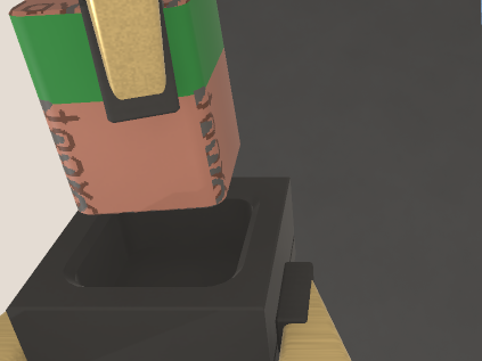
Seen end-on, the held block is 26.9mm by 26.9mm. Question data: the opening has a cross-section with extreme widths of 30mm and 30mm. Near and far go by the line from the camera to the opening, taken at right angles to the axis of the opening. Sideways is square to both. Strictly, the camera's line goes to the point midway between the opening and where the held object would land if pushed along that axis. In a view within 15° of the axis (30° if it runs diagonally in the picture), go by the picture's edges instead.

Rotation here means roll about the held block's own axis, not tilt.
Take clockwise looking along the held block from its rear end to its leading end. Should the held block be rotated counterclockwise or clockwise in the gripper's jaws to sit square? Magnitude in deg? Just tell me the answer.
counterclockwise, 22 degrees

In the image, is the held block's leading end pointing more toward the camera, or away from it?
away
